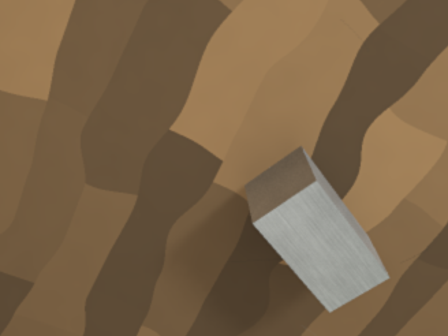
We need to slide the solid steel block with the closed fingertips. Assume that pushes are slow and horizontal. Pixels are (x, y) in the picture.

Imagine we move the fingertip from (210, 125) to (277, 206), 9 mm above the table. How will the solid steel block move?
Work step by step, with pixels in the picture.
In the picture, it goes mostly down.
The center of mass is at (315, 230). Projected to the push's height, it's at (312, 221).
The push's line passes left of the center of mass.
Pushing down, left of the center of mass, turns it counterclockwise.
Answer: It slides, and turns counterclockwise by about 5° (seen from above).
